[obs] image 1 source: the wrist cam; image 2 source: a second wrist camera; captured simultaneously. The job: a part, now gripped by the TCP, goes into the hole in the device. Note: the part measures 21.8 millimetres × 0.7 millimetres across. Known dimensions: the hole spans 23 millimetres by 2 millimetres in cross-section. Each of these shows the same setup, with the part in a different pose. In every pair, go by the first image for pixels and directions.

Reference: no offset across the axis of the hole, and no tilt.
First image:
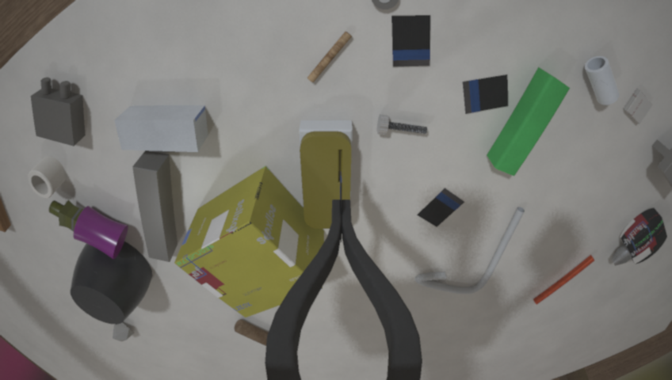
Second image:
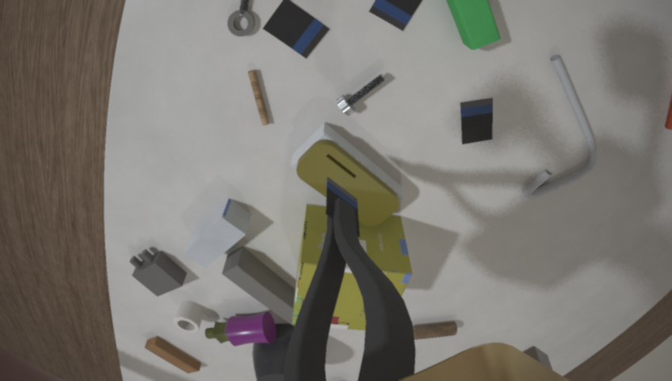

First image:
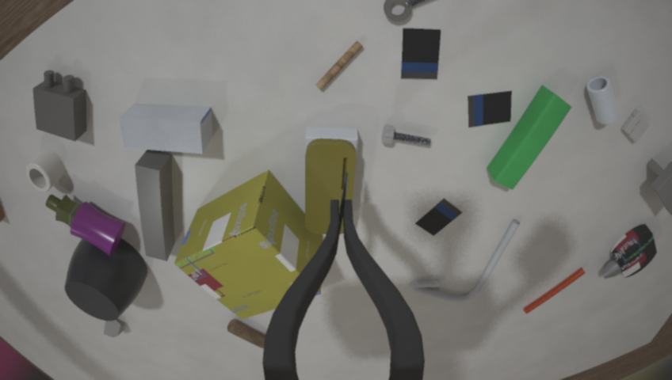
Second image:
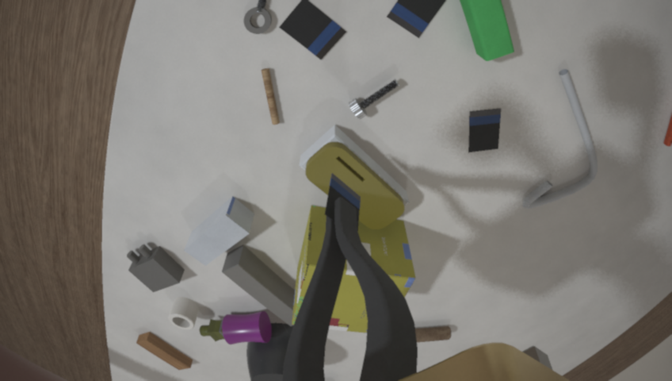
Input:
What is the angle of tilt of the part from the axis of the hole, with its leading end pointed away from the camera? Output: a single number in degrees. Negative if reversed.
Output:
1
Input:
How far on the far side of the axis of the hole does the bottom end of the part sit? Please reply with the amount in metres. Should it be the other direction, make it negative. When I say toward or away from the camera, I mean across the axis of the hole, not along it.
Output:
-0.0049
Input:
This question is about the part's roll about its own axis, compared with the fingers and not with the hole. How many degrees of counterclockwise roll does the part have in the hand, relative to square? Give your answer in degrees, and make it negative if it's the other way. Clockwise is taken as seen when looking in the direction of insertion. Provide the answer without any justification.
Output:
-3
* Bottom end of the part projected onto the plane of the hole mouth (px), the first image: (345, 167)
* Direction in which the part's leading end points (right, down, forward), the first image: [0.13, -0.58, 0.81]

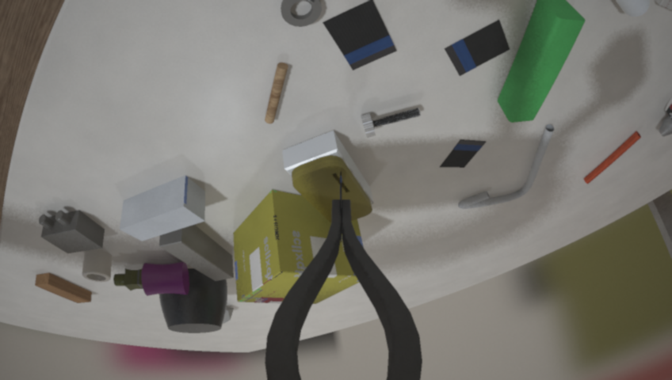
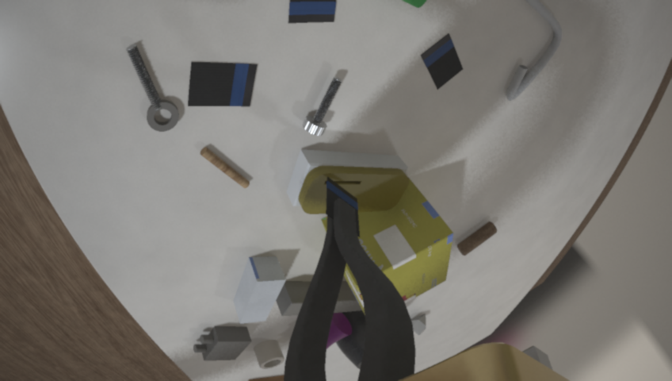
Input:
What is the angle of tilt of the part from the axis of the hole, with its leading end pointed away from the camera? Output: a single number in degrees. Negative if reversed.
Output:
24
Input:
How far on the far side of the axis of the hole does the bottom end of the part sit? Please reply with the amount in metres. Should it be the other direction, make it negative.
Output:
-0.0025
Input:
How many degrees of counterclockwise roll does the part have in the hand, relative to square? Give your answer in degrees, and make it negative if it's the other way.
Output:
0
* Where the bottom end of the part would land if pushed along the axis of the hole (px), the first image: (339, 181)
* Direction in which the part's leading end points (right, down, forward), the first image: [0.00, -0.59, 0.81]

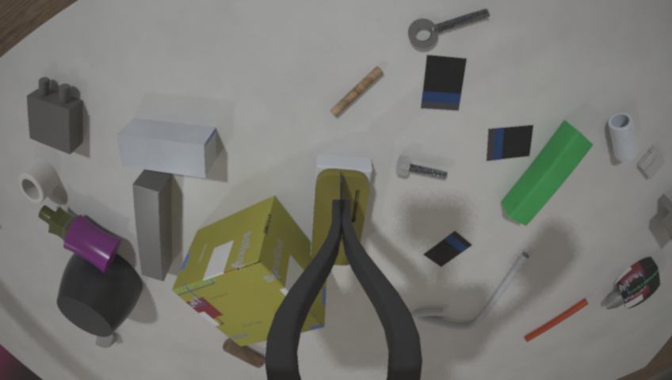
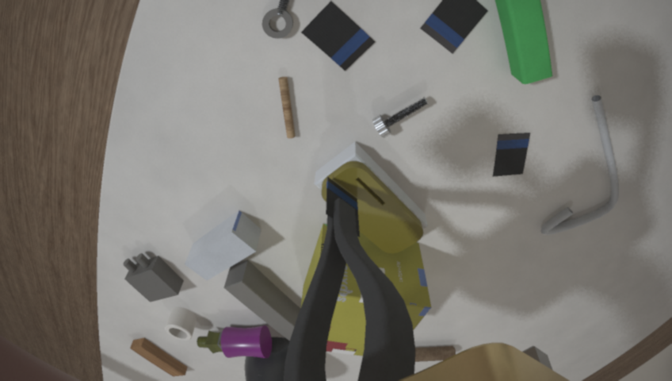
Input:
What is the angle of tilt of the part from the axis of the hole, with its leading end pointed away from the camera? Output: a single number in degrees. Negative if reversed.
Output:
-1
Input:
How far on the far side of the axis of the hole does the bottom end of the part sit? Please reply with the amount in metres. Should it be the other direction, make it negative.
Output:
-0.0136
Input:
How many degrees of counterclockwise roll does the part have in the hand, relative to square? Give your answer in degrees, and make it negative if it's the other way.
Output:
0
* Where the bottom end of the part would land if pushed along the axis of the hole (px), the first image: (340, 187)
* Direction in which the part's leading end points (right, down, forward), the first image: [0.00, -0.59, 0.81]
